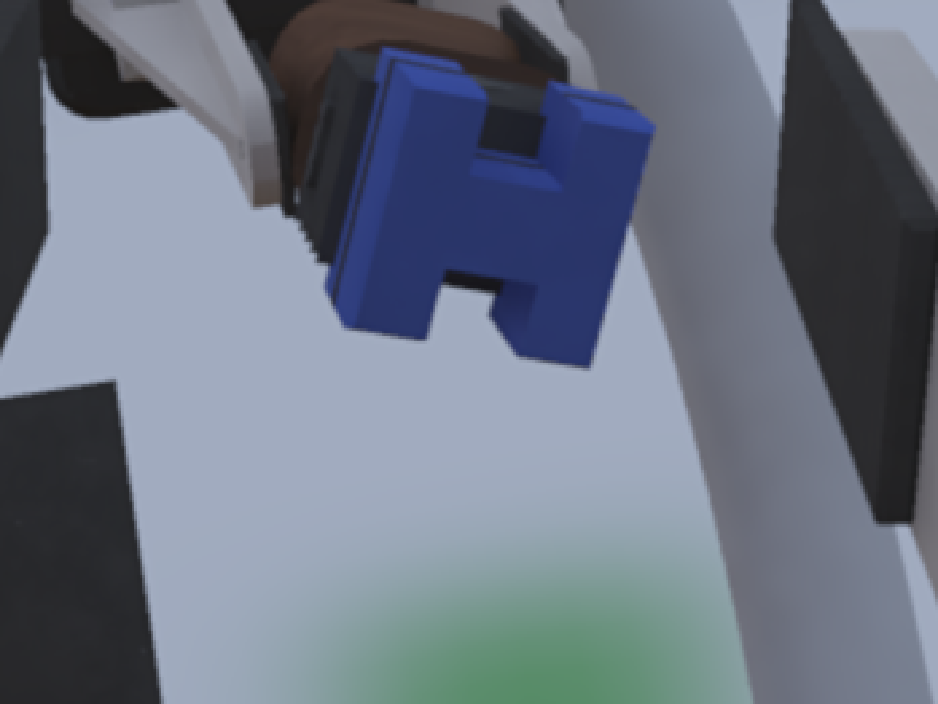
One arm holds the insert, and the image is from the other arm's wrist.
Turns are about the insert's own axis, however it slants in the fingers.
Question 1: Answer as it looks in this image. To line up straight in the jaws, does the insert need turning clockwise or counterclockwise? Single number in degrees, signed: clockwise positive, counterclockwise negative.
-20
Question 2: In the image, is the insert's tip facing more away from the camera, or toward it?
toward
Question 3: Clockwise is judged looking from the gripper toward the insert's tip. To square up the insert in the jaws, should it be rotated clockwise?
yes
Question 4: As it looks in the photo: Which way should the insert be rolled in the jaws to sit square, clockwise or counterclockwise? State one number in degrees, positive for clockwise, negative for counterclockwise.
-20
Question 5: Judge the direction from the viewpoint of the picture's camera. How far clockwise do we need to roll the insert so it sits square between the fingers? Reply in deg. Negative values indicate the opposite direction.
-20
